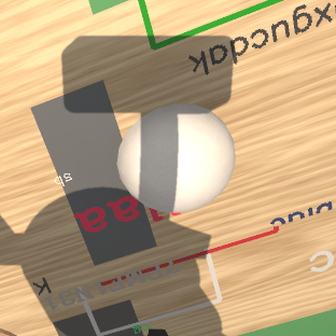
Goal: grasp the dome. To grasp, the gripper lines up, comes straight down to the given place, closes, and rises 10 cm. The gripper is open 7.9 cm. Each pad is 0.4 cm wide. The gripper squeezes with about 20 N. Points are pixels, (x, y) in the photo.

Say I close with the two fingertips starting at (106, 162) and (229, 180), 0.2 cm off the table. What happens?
It's held firmly, and lifts cleanly.
